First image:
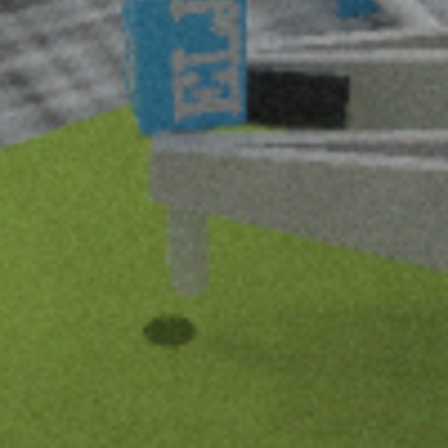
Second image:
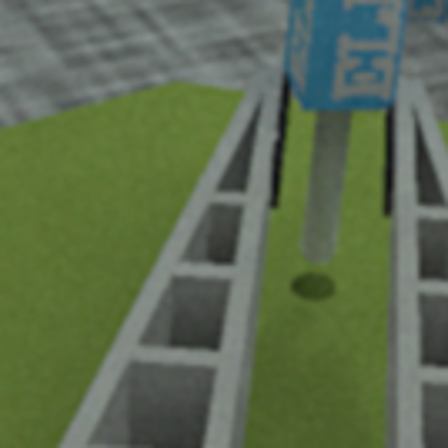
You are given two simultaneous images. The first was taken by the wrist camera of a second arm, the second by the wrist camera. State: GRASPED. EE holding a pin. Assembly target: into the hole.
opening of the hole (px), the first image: (170, 331)
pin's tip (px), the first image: (189, 293)
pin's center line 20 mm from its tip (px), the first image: (185, 128)
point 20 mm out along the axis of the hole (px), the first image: (170, 172)
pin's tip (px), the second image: (316, 261)
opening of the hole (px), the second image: (313, 286)
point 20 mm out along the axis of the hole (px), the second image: (327, 141)
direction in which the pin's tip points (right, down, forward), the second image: [-0.11, 0.95, 0.30]
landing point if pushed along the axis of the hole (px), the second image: (313, 297)
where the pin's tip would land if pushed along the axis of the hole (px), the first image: (189, 331)

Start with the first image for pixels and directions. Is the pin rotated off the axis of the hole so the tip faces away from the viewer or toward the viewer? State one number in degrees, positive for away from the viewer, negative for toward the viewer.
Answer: -2

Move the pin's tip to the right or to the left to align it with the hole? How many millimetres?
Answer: 2.0 mm left

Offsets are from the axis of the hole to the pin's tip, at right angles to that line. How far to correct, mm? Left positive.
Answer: 2.0 mm

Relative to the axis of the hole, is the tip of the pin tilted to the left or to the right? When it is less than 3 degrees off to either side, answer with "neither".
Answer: neither

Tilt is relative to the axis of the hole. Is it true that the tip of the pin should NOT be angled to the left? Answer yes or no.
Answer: no

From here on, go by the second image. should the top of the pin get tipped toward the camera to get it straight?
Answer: yes

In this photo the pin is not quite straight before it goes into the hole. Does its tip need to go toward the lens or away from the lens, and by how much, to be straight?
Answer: Away from the lens, 2°
